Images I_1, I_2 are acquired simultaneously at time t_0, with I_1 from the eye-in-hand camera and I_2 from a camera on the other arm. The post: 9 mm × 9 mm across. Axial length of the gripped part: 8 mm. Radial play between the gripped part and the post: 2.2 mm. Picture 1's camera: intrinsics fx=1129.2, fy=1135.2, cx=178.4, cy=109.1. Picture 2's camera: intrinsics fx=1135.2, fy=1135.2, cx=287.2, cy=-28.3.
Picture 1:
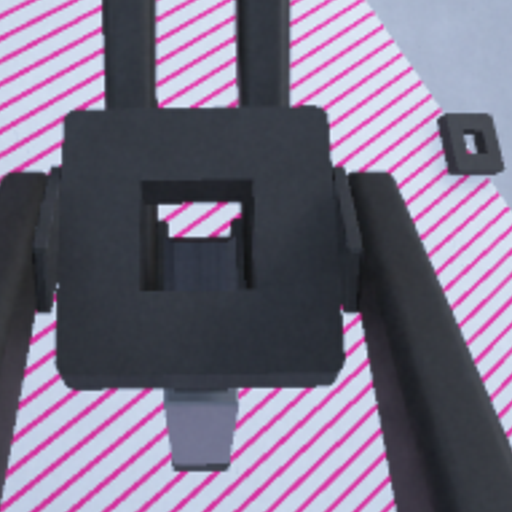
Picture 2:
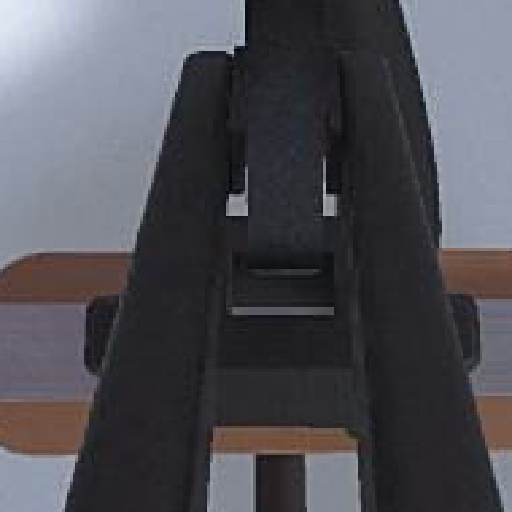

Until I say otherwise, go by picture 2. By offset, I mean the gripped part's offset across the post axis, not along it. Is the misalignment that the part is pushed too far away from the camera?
No
